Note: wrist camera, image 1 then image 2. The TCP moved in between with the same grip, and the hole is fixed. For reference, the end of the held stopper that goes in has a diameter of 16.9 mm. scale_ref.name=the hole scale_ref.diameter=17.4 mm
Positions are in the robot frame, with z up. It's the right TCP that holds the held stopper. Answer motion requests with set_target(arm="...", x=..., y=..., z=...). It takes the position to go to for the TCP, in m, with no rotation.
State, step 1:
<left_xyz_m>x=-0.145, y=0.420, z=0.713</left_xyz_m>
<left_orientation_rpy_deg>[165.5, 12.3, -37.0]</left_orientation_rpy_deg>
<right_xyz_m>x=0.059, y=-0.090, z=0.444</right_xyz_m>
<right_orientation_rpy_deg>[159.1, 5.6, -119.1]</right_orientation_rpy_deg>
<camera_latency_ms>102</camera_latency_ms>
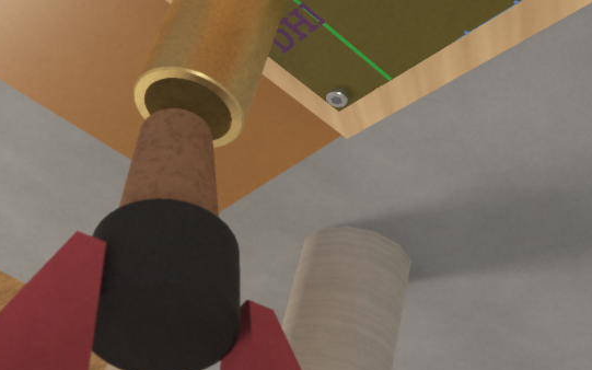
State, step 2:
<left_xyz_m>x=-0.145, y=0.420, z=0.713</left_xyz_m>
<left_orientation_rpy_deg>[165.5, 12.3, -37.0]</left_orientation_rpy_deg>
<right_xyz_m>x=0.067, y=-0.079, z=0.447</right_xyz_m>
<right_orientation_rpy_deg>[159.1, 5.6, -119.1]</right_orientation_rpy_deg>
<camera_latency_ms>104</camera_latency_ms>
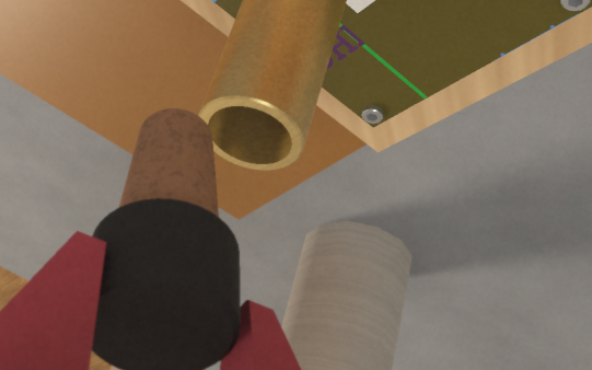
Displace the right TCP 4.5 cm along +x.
set_target(arm="right", x=0.112, y=-0.079, z=0.447)
